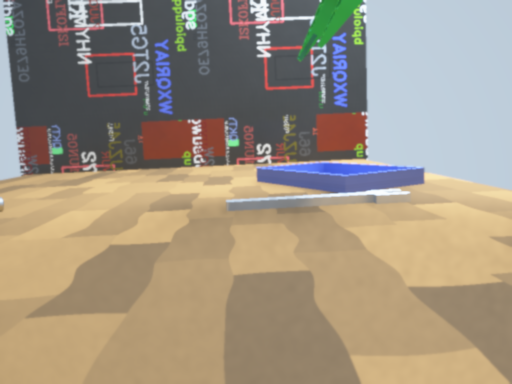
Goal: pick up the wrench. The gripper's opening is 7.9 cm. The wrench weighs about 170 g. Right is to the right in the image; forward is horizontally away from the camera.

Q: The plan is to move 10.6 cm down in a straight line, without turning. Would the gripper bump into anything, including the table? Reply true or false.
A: false
